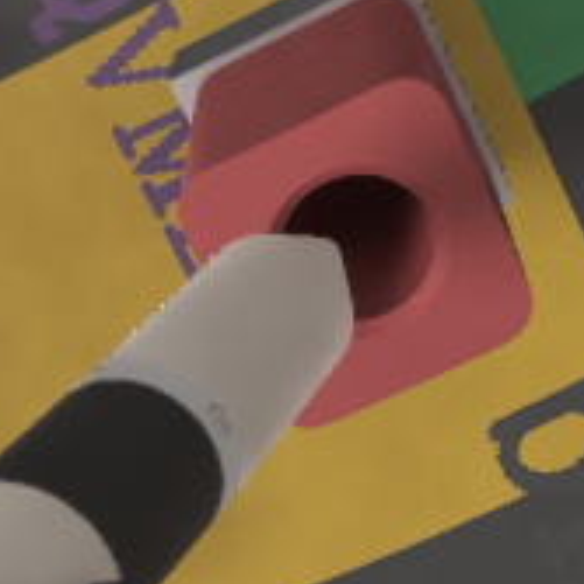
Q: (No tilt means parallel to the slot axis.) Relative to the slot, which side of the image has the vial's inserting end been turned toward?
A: Right
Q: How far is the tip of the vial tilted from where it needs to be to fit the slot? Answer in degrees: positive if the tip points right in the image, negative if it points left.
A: +20°
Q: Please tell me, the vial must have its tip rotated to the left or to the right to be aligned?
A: To the left.
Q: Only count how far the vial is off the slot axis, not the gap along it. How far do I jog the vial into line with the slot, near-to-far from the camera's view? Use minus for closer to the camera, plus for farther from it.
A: +3 mm
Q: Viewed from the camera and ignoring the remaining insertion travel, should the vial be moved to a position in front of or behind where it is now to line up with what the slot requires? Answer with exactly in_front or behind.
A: behind
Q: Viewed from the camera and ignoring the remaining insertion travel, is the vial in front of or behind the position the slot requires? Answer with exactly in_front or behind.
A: in_front
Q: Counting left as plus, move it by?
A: -5 mm
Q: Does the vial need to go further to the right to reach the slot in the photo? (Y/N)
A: Y
